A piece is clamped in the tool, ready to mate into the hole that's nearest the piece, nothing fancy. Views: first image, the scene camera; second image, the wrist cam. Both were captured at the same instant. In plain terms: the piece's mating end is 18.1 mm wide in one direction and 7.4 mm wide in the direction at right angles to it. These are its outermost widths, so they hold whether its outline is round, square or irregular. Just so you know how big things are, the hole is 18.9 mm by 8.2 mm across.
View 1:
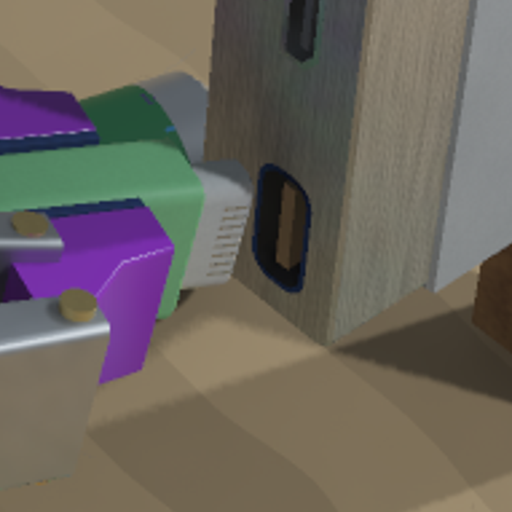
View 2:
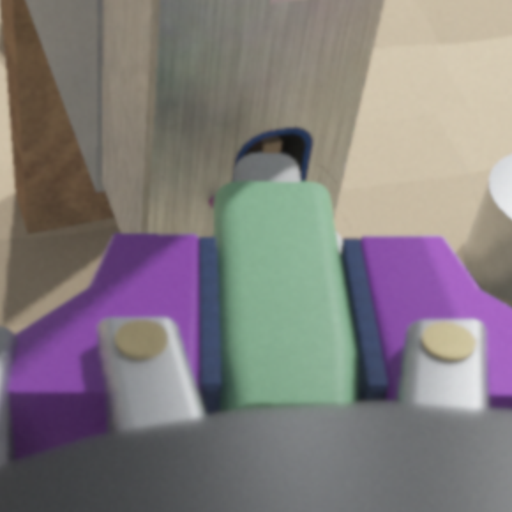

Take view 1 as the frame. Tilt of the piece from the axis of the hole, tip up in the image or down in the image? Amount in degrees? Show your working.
Tip at [230, 221]
10 mm back along its center line: [162, 229]
If it were straight, that would be at [174, 255]
The difference has a component of 28.6 px up in the image
At about 7.67 px/mm, that's 28.6 / 7.67 = 3.7 mm
Its tail end leans asin(3.7 / 10) = 22° that way, so its tip points down in the image
=> down, 22°
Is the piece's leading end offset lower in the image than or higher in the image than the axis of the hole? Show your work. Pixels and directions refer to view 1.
Tip at [230, 221], hole at [281, 229]
Gap along the axis ≈ 6.5 mm
Pushed straight in, it lands at [265, 200]
Its miss has a component of 33.1 px up in the image
Scale that way ≈ 7.54 px/mm
Offset = 33.1 / 7.54 = 4.4 mm
=> higher
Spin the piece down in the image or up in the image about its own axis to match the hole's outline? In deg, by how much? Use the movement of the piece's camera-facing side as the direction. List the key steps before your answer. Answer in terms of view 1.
Across its tip, its midline runs from [214, 275] to [245, 167]
Matched to the hole, that would run from [214, 274] to [246, 168]
So it's rolled about 1° up in the image
=> down, 1°
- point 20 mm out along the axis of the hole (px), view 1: [170, 297]
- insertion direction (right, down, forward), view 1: [0.76, -0.43, 0.50]
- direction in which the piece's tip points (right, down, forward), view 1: [0.90, -0.08, 0.42]
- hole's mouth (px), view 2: [268, 189]
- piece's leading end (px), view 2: [263, 216]
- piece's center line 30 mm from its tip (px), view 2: [279, 398]
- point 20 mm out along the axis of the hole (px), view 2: [330, 313]
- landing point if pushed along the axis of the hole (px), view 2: [245, 178]
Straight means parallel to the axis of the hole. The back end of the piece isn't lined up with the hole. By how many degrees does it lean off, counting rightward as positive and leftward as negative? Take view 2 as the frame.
-12°
